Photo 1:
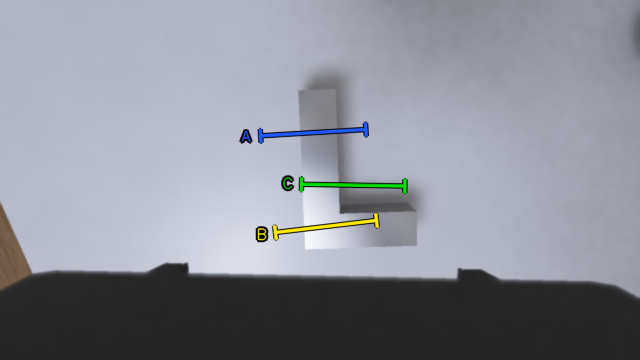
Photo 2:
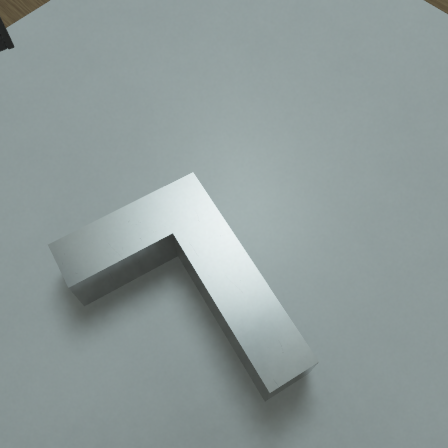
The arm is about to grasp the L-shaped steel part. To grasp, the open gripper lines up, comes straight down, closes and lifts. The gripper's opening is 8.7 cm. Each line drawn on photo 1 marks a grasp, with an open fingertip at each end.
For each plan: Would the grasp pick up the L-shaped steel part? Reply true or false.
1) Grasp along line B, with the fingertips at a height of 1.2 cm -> false
